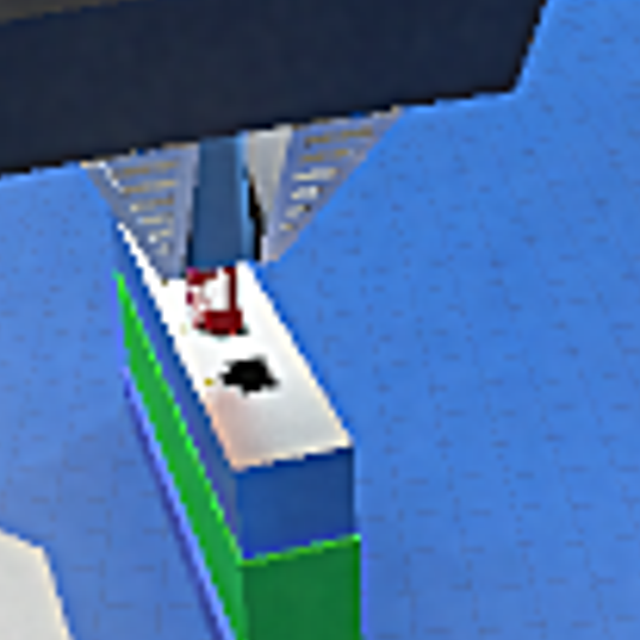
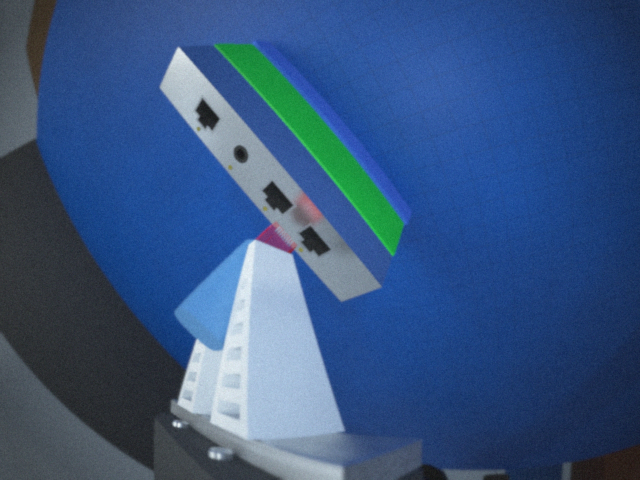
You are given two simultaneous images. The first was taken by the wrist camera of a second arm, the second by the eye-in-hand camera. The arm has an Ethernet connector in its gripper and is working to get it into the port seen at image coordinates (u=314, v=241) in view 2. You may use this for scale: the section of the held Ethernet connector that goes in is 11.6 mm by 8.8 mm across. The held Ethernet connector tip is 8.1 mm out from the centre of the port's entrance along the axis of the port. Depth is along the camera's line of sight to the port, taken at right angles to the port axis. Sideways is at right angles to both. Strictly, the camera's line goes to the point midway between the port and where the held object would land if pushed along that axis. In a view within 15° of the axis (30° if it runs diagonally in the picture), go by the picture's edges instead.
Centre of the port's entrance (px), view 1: (252, 374)
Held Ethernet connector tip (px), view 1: (218, 318)
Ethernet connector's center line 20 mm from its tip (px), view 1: (211, 228)
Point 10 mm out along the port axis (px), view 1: (248, 330)
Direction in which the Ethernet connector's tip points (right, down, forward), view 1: [0.09, 0.81, 0.58]
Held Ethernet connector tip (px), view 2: (282, 236)
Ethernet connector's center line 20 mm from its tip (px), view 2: (251, 270)
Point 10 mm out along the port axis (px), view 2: (303, 256)
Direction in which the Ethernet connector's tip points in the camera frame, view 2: [0.38, -0.53, 0.76]
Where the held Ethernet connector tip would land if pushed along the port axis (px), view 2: (292, 225)
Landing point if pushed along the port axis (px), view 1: (222, 353)
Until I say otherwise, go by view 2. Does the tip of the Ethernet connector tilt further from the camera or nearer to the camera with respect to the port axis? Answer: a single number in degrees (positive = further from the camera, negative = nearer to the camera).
0.4
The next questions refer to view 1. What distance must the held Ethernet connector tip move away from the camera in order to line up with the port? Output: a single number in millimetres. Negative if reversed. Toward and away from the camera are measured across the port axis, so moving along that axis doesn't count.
-9
